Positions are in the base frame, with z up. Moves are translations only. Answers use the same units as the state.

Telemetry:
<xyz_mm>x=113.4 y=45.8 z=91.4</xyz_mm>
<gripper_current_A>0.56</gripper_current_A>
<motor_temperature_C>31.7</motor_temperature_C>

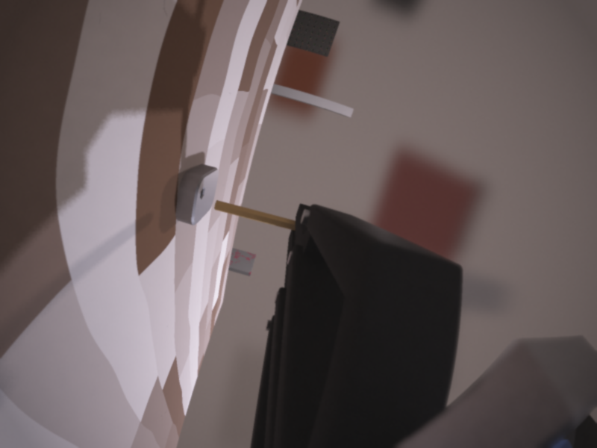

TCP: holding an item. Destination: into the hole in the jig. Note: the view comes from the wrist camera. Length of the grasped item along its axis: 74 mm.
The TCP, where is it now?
x=113.4 y=45.8 z=91.4
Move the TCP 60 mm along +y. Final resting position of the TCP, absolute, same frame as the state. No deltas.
x=113.4 y=105.8 z=91.4
